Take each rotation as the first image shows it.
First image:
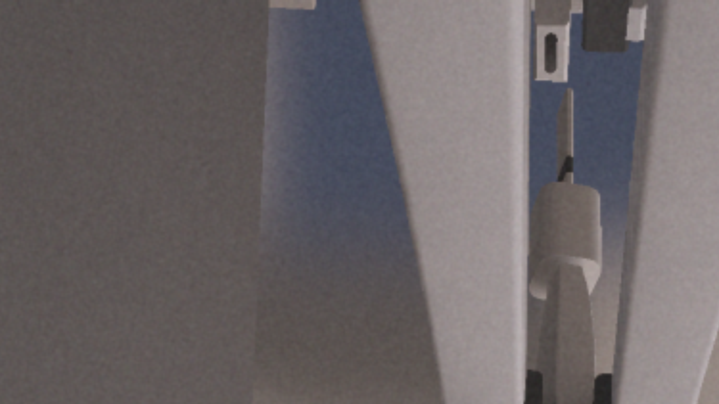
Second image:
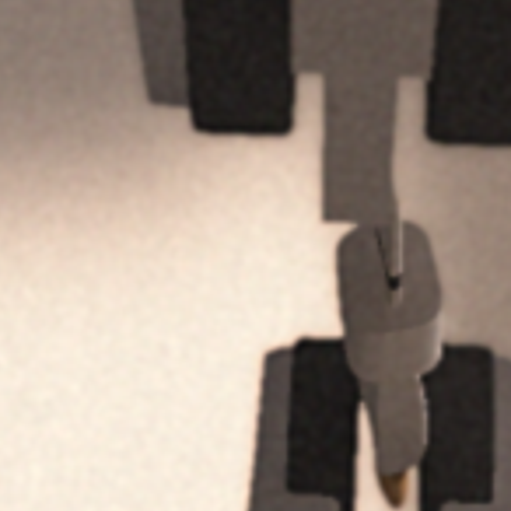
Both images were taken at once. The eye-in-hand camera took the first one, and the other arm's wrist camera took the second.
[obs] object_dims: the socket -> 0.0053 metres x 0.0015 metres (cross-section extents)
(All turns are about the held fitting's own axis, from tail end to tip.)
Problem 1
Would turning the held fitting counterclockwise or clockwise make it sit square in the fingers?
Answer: Counterclockwise

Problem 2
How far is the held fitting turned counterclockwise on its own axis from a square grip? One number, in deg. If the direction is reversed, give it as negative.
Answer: -13.7
